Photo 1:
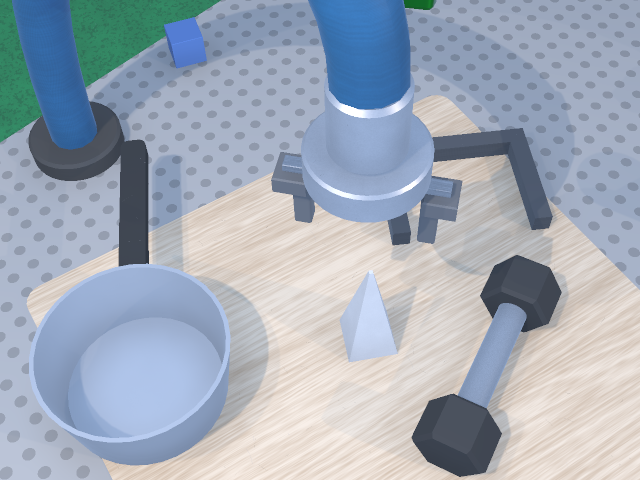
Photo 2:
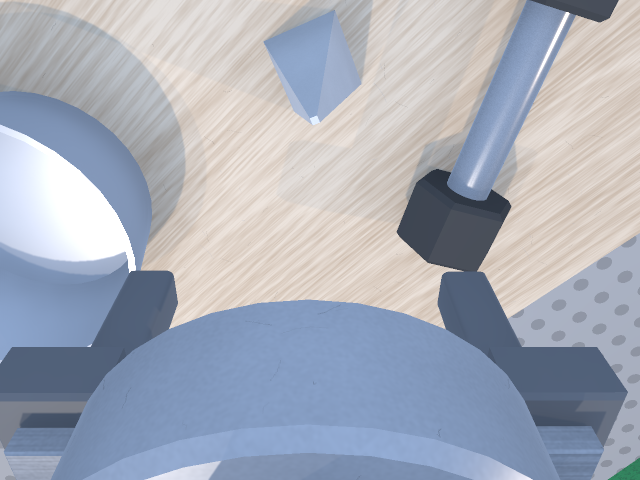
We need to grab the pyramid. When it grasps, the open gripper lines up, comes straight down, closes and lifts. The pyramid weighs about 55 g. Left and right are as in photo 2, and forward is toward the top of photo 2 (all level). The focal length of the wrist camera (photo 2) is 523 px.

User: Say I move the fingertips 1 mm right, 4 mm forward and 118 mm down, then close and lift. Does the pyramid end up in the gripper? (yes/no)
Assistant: no

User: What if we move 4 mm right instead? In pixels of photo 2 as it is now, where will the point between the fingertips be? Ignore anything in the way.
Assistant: (324, 287)

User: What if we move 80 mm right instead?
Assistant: (607, 285)

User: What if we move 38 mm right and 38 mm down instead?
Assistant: (422, 218)

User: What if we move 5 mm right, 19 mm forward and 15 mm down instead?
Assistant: (326, 197)
